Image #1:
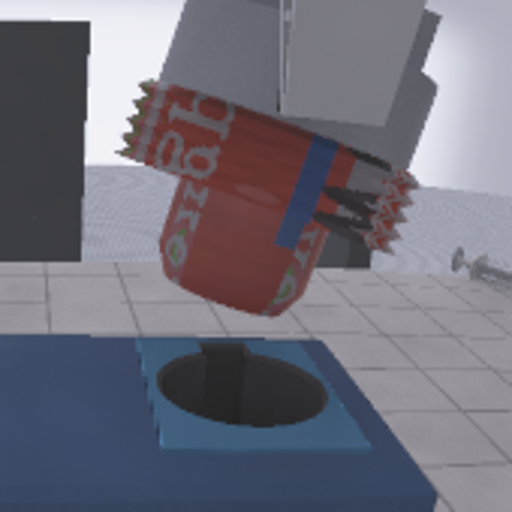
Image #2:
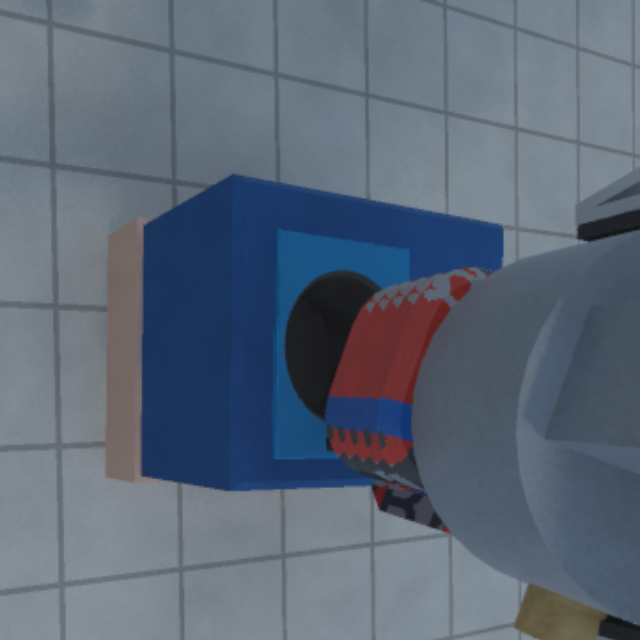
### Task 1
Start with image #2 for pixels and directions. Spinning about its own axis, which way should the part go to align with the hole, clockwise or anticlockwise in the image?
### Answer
It should go anticlockwise.

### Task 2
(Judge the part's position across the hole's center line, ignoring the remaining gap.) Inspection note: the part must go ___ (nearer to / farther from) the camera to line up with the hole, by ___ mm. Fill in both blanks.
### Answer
Nearer to, 1.5 mm

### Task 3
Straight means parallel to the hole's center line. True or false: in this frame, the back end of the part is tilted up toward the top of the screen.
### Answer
False

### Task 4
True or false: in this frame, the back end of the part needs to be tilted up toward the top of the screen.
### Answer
True

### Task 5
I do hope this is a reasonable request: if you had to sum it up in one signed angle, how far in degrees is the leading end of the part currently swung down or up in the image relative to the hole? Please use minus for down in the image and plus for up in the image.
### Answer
+2°

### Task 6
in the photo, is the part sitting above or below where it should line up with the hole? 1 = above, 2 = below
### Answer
2

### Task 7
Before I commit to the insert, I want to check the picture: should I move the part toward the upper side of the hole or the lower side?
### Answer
Move it toward the upper side in the picture.

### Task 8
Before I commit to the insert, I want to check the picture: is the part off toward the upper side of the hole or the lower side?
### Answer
It's off toward the lower side in the picture.

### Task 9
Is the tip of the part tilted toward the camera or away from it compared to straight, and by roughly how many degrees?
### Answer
Away from the camera, 15°
